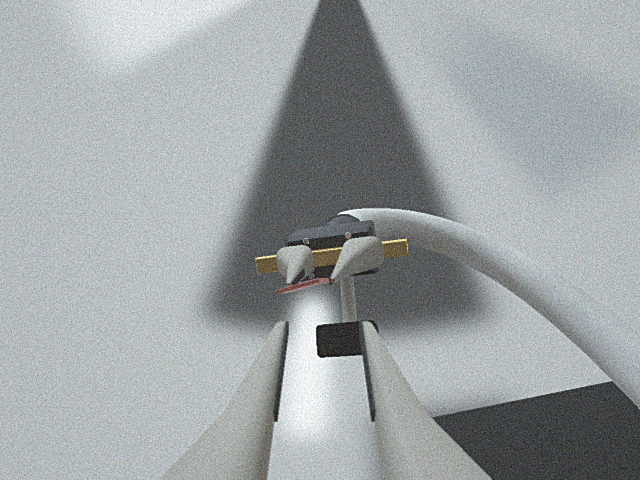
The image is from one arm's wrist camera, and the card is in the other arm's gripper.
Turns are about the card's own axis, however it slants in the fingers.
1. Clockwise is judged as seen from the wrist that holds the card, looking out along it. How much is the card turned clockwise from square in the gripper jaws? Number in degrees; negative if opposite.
+9
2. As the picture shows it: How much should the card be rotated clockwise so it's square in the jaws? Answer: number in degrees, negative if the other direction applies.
+9
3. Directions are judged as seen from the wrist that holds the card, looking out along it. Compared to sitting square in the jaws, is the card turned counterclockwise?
no
